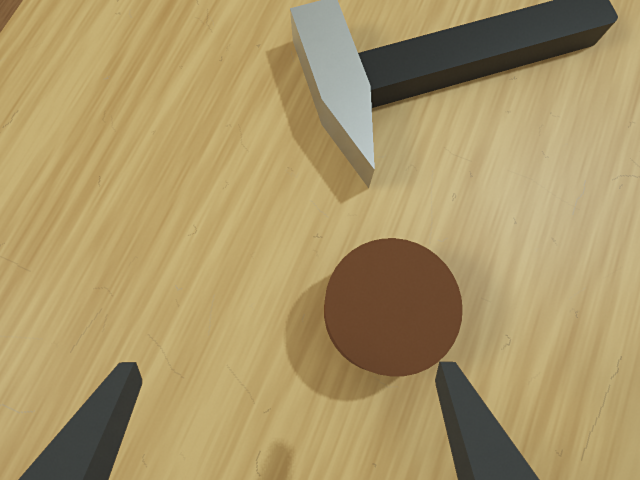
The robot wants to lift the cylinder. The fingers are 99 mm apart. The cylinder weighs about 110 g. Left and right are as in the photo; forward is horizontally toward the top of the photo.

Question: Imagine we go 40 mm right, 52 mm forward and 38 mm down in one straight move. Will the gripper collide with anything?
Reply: No.
